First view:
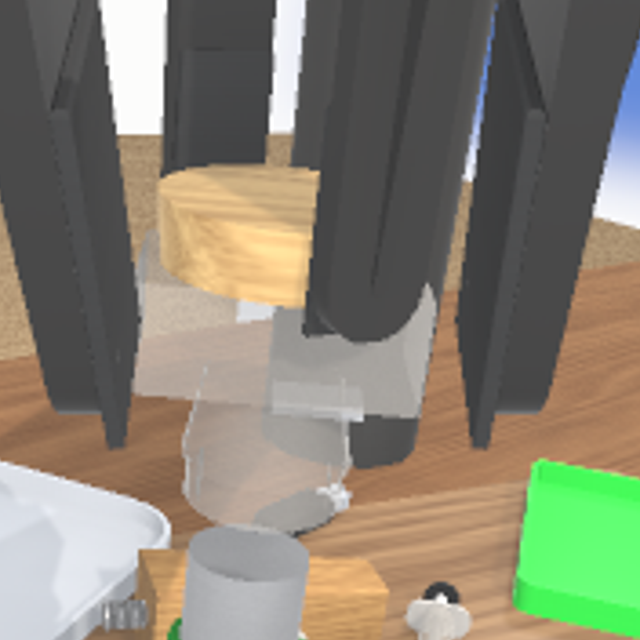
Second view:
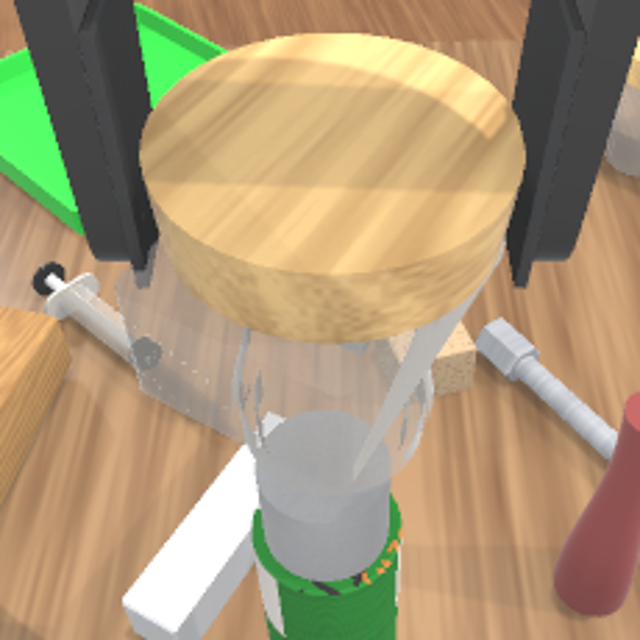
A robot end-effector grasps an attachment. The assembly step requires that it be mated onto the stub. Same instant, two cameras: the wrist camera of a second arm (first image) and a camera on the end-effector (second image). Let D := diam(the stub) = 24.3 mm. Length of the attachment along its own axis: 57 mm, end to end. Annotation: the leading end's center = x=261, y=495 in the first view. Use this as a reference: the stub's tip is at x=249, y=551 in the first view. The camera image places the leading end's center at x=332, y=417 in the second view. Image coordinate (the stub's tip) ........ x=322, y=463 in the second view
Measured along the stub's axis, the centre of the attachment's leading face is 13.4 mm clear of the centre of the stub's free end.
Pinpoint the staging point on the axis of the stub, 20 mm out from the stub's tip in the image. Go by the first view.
x=260, y=459
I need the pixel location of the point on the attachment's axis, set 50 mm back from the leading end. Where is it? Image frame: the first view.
x=287, y=240
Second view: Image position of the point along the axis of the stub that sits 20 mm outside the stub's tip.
x=318, y=392
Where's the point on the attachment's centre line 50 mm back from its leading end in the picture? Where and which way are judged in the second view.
x=332, y=185
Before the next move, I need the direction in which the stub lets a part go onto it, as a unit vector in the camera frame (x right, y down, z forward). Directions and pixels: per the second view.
[0.03, 0.68, 0.73]
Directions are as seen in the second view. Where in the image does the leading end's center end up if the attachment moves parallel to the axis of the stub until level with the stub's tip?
x=334, y=463
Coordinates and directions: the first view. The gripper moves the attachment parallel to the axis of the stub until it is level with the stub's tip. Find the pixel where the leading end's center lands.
x=254, y=556
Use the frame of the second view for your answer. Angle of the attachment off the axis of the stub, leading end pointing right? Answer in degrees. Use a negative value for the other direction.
-1
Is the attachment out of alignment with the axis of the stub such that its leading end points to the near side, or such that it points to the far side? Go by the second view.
far side
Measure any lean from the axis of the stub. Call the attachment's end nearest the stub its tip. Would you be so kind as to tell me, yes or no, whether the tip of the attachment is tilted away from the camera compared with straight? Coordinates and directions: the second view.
Yes
